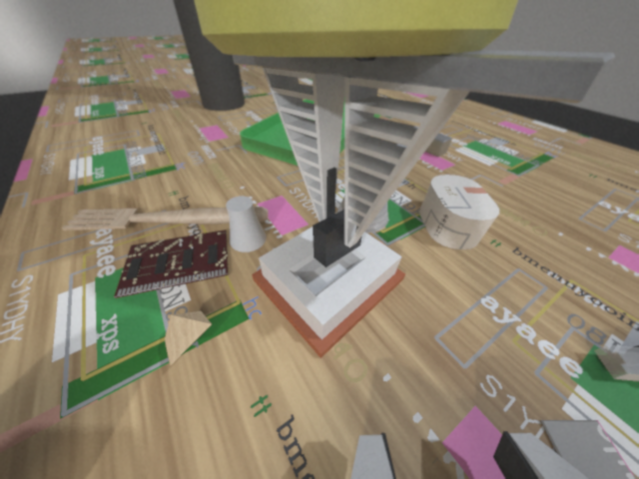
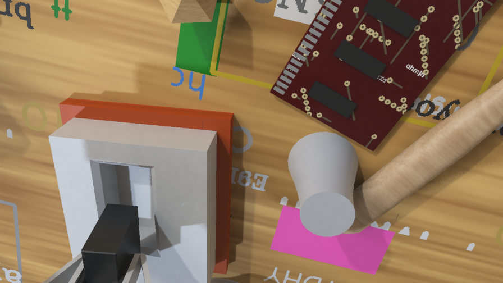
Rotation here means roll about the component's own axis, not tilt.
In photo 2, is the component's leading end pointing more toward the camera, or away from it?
away

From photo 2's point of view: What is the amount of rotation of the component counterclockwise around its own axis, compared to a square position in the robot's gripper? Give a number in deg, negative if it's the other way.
-3
